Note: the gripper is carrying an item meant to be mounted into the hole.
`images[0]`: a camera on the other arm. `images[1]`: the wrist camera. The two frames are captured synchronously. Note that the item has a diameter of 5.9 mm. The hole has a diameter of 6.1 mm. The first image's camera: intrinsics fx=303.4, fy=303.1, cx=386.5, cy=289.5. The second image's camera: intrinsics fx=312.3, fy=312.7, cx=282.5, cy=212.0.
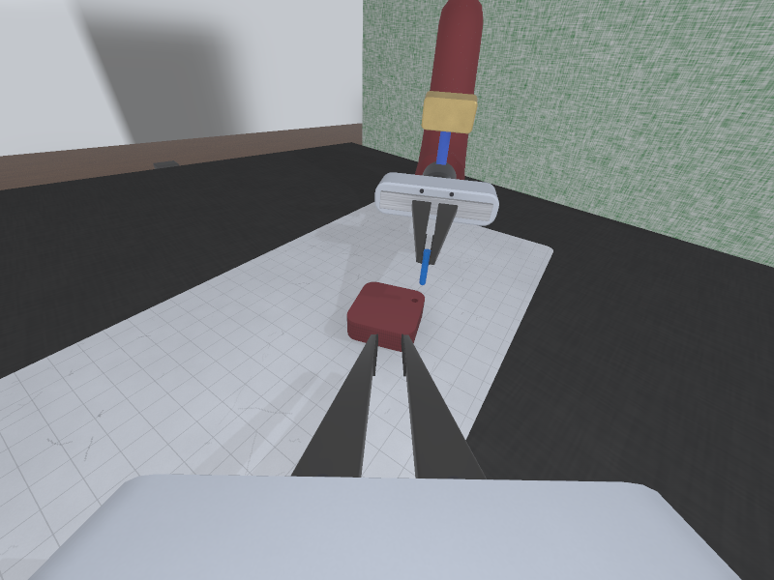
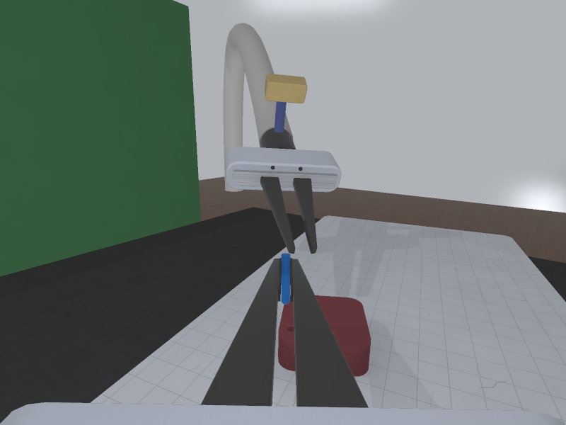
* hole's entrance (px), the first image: (414, 299)
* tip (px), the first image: (422, 284)
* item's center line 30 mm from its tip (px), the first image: (426, 255)
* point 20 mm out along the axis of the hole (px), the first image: (417, 282)
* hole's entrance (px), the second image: (291, 328)
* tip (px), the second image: (285, 303)
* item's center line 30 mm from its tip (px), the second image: (285, 262)
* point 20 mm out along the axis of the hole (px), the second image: (292, 302)
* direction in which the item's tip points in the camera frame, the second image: [-0.01, 0.97, 0.24]
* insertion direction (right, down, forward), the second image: [-0.01, 0.97, 0.24]
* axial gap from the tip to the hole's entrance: 19 mm
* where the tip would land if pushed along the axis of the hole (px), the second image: (285, 328)
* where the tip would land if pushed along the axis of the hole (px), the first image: (419, 300)

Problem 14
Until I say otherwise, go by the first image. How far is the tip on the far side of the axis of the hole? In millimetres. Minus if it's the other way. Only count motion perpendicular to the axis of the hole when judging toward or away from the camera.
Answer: 0

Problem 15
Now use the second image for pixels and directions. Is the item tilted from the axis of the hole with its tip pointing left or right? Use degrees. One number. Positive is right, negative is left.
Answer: 0
